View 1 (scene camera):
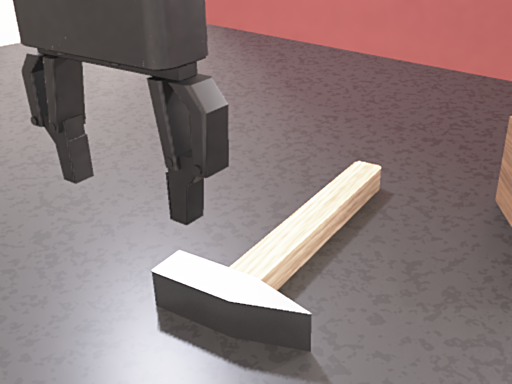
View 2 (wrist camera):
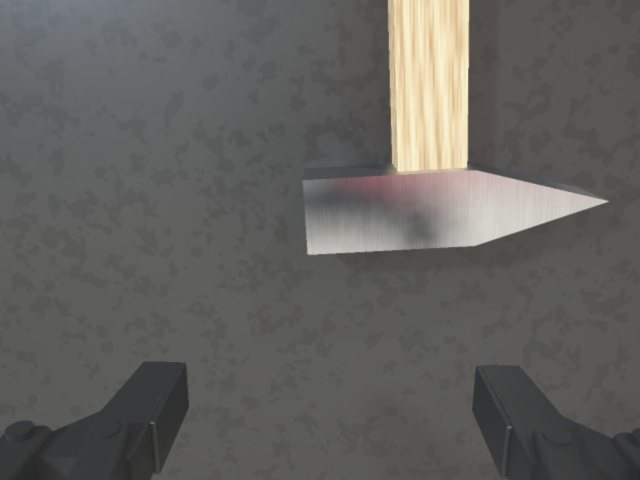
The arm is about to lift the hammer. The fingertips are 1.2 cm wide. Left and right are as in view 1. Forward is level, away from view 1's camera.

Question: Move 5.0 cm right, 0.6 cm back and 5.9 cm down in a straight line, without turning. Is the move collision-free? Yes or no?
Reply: No
